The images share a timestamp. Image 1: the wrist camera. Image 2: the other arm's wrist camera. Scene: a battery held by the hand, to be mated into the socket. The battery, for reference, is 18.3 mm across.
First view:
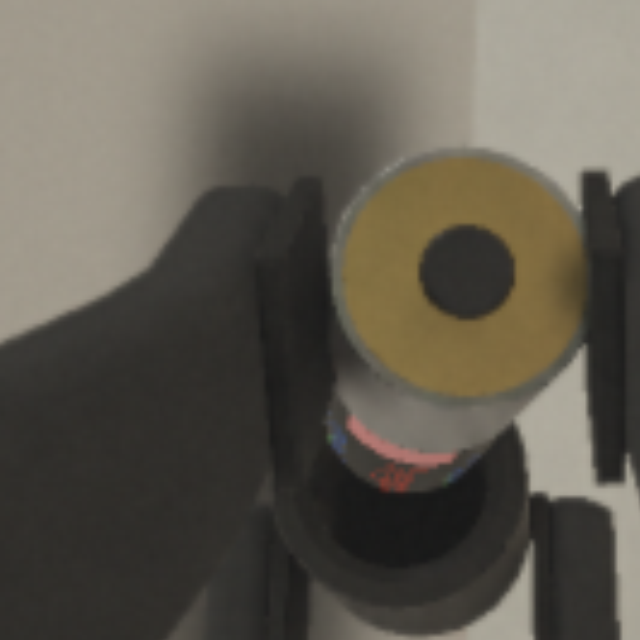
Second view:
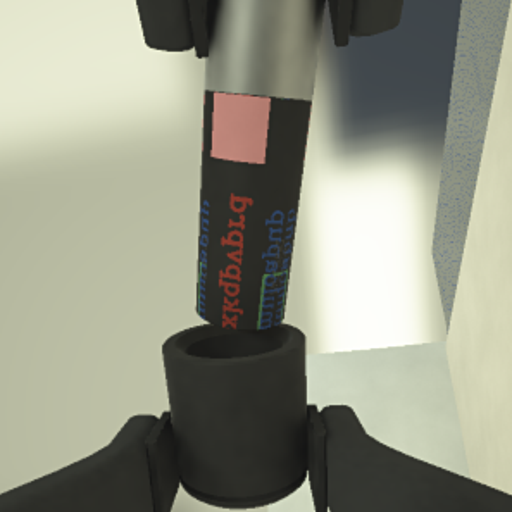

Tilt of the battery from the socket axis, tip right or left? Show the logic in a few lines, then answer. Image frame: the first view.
Tip at [408, 408]
50 mm back along its center line: [447, 318]
If it were straight, that would be at [349, 248]
The difference has a component of 98.2 px right
At about 12.93 px/mm, that's 98.2 / 12.93 = 7.6 mm
Its tail end leans asin(7.6 / 50) = 9° that way, so its tip points left
Final answer: Left
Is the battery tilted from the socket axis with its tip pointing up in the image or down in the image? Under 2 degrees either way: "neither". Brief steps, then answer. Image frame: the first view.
Tip at [408, 408]
50 mm back along its center line: [447, 318]
If it were straight, that would be at [349, 248]
The difference has a component of 67.3 px down in the image
At about 12.17 px/mm, that's 67.3 / 12.17 = 5.5 mm
Its tail end leans asin(5.5 / 50) = 6° that way, so its tip points up in the image
Final answer: Up
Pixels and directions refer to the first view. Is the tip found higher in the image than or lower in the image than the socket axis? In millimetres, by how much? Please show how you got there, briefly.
Tip at [408, 408], socket at [398, 475]
Gap along the axis ≈ 3.2 mm
Pushed straight in, it lands at [411, 415]
Its miss has a component of 59.4 px up in the image
Scale that way ≈ 8.86 px/mm
Offset = 59.4 / 8.86 = 6.7 mm
Final answer: Higher, 6.7 mm
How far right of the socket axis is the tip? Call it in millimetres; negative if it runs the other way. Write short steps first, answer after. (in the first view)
Tip at [408, 408], socket at [398, 475]
Gap along the axis ≈ 3.2 mm
Pushed straight in, it lands at [411, 415]
Its miss has a component of 11.2 px right
Scale that way ≈ 9.02 px/mm
Offset = 11.2 / 9.02 = 1.2 mm
Final answer: 1.2
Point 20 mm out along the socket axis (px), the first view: [378, 432]
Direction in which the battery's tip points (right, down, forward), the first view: [-0.11, 0.26, 0.96]
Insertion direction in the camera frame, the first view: [0.04, 0.37, 0.93]
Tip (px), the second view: [240, 313]
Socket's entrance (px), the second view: [233, 338]
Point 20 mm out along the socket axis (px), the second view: [225, 232]
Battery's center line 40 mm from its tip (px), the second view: [259, 86]
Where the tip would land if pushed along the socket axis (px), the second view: [241, 328]
